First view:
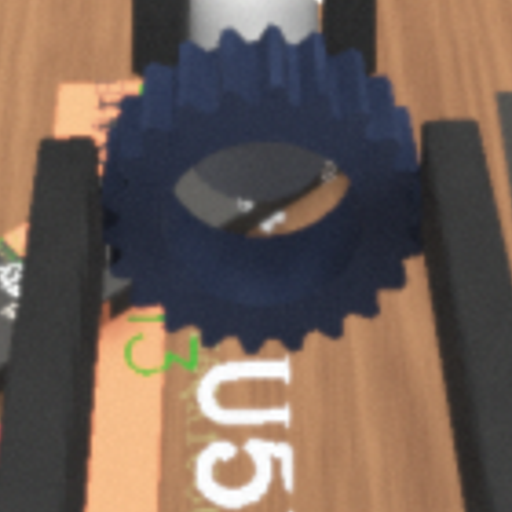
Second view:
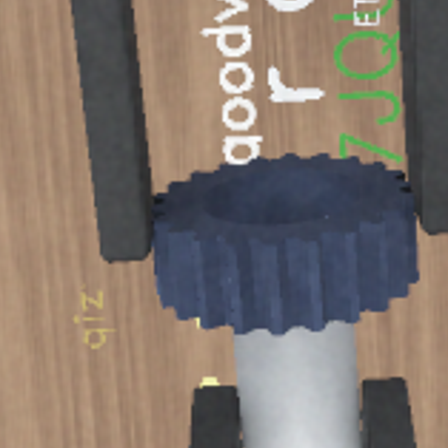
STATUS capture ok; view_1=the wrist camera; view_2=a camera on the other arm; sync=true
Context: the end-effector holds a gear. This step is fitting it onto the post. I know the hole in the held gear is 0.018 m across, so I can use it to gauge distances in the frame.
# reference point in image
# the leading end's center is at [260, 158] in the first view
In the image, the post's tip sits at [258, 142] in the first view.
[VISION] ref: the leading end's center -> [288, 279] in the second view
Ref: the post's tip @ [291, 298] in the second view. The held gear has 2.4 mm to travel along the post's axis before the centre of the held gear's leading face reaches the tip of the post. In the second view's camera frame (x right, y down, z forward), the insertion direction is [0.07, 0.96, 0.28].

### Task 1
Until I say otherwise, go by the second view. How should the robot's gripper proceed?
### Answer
It's lined up and straight, so push it straight on.
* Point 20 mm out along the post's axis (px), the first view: [264, 279]
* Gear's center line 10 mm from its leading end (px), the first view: [263, 224]
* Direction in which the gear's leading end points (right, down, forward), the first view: [-0.04, -0.40, 0.91]
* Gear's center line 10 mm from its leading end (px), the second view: [281, 196]
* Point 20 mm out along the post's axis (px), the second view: [277, 131]
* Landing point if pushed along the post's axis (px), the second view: [289, 298]
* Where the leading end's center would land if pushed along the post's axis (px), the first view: [260, 143]
